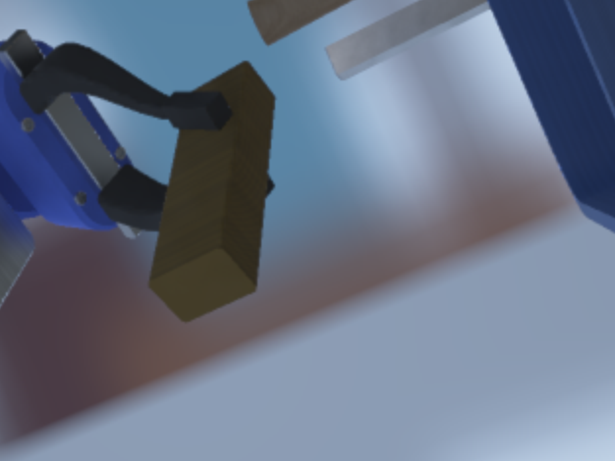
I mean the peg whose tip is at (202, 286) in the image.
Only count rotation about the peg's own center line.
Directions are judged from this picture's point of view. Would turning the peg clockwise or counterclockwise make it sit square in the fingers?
clockwise

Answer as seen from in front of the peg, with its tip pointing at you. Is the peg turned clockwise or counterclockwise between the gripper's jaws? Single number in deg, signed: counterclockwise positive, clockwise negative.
8
